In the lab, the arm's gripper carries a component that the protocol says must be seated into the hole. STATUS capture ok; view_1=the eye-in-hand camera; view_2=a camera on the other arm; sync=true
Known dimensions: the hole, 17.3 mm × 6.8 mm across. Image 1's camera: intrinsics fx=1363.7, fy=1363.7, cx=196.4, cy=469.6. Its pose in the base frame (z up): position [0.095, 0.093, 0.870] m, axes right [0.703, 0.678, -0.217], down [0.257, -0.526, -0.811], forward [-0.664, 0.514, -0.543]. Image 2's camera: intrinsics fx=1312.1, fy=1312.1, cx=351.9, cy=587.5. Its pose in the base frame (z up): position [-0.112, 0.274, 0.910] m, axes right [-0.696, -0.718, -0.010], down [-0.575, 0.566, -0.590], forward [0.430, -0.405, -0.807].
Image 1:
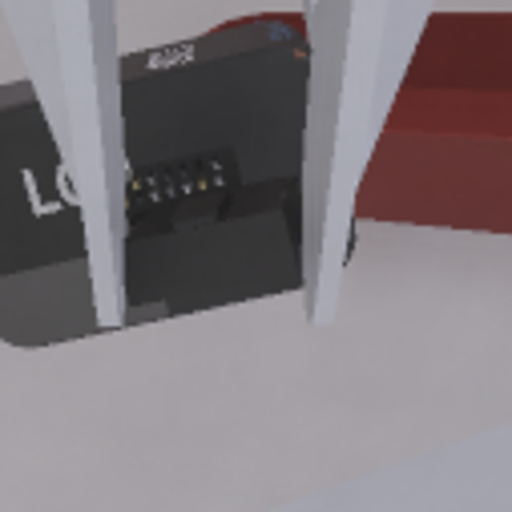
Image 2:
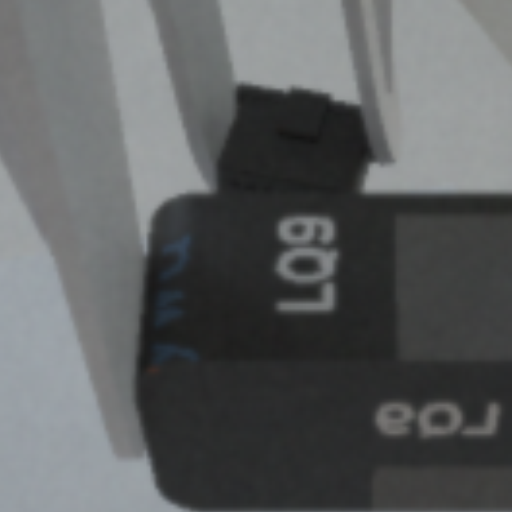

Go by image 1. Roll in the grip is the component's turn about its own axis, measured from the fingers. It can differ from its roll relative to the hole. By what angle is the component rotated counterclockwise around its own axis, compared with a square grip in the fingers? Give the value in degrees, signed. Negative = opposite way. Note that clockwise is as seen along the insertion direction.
16
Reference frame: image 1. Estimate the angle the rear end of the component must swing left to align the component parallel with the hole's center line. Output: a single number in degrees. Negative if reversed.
-12
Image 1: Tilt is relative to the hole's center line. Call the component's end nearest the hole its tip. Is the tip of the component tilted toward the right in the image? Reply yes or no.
yes
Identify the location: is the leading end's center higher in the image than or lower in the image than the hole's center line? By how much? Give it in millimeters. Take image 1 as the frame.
0.0 mm
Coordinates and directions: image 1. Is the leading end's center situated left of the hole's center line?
no
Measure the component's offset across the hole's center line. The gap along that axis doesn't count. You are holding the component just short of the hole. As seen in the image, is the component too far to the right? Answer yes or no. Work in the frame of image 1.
Yes
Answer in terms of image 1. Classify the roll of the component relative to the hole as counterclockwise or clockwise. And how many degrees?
counterclockwise, 2°
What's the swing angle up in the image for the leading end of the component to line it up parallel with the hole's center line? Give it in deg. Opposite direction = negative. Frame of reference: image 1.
-3
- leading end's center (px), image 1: (230, 216)
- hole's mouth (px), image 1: (169, 188)
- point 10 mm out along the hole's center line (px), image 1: (167, 209)
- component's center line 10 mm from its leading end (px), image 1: (212, 245)
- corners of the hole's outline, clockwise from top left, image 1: (92, 177), (233, 144), (245, 199), (106, 231)
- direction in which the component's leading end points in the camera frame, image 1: [0.21, -0.47, 0.86]
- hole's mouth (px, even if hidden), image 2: (340, 273)
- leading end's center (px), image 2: (283, 199)
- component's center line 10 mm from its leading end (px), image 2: (303, 141)
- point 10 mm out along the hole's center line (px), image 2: (340, 208)
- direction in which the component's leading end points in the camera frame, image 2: [-0.22, 0.86, -0.46]
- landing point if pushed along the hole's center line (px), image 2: (281, 282)
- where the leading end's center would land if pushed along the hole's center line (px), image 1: (228, 189)
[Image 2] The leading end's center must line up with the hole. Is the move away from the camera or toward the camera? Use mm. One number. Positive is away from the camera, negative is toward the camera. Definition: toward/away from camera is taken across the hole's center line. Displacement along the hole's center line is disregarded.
-2.0
